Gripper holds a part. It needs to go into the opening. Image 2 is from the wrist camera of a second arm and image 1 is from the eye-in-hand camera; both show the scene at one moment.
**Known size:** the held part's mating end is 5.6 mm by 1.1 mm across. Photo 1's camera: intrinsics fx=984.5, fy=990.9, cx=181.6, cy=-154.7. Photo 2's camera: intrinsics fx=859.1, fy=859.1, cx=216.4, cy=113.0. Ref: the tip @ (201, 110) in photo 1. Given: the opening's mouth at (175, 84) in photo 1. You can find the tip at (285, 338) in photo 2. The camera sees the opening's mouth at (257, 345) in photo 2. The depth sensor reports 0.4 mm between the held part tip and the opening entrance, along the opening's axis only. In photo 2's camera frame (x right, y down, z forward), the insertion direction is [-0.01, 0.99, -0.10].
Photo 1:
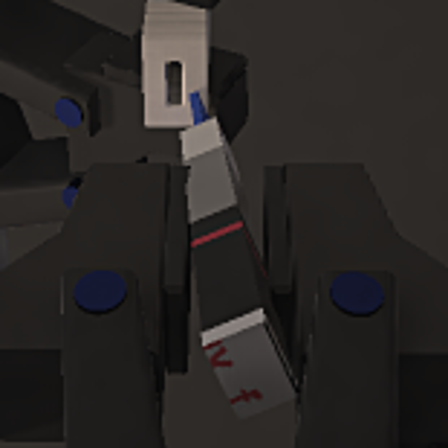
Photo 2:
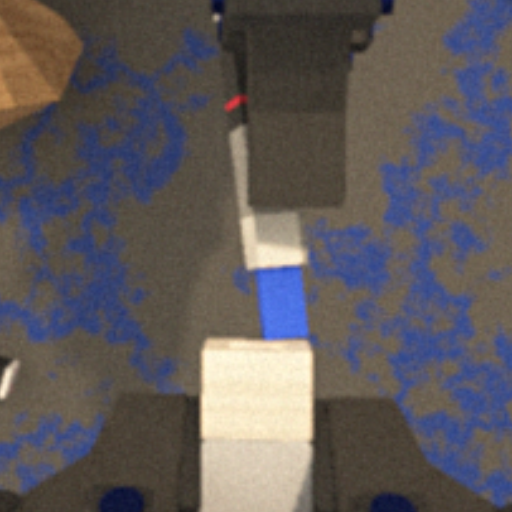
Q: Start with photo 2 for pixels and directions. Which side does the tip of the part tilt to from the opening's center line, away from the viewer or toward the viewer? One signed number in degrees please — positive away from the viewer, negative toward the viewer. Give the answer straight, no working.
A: -7
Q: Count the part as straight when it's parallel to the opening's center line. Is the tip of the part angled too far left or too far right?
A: Too far right
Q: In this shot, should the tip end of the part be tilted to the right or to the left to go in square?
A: It should be tilted to the left.
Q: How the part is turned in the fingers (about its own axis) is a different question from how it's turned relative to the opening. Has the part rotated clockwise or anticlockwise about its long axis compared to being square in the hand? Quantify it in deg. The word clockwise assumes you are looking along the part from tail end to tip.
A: anticlockwise, 21°
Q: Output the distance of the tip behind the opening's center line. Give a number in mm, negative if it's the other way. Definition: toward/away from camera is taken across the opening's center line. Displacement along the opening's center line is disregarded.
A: +3.2
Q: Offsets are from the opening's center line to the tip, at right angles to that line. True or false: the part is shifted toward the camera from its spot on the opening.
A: False
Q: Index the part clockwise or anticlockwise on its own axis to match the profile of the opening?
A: clockwise
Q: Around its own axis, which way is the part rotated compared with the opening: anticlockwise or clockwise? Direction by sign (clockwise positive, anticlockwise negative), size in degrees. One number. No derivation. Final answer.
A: -21
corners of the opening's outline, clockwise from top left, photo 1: (167, 62), (181, 62), (182, 105), (168, 105)
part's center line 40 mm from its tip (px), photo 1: (247, 347)
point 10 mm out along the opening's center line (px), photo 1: (171, 135)
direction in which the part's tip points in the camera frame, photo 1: [-0.08, -0.24, 0.97]
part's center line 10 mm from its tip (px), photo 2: (276, 255)
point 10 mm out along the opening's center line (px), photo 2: (257, 259)
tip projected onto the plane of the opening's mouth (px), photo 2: (285, 341)
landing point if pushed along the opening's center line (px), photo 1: (201, 108)
